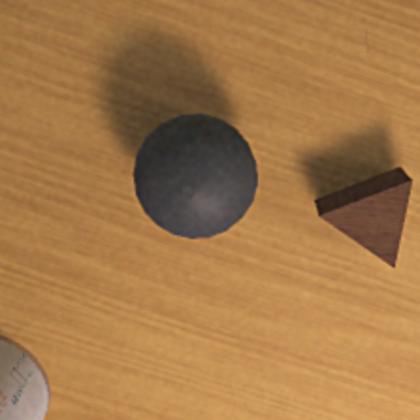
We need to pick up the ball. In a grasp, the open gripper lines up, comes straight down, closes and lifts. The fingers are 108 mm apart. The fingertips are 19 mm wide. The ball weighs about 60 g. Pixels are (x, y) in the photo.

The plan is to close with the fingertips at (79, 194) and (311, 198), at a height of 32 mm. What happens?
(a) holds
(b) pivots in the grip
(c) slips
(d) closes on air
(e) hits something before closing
a
